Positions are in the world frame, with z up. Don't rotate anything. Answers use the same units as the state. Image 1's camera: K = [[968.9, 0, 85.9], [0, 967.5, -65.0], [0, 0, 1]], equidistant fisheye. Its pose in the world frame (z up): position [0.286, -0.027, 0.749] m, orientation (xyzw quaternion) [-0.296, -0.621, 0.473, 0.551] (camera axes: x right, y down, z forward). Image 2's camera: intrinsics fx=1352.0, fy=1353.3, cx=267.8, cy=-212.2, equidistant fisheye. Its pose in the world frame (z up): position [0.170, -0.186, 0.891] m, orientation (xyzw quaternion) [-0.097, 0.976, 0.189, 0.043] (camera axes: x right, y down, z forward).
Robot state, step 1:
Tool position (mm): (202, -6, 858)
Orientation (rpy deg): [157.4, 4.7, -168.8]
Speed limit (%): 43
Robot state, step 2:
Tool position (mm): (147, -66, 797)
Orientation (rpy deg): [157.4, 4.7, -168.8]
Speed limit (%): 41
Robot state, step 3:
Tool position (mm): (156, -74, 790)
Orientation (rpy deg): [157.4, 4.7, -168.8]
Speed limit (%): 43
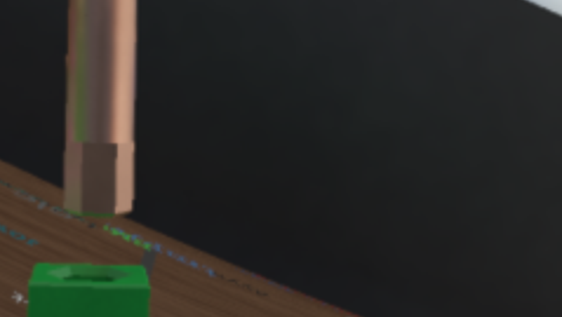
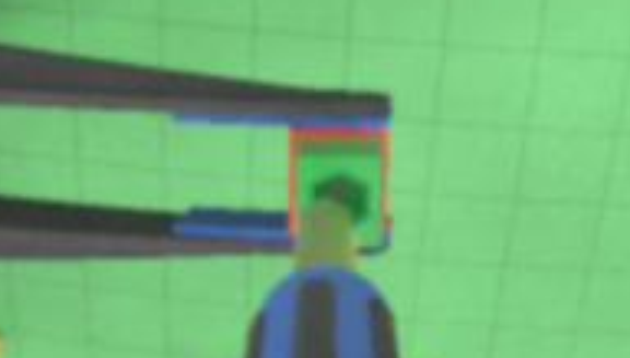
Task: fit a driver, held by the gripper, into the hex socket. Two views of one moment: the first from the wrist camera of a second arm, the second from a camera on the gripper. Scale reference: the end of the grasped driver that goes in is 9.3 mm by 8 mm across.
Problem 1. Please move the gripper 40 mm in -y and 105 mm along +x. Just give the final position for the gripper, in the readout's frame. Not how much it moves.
(261, -114, 790)
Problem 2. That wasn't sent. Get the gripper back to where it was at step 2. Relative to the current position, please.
(-9, 8, 7)
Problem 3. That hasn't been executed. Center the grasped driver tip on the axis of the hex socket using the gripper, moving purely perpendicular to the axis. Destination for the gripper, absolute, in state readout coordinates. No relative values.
(154, -75, 789)
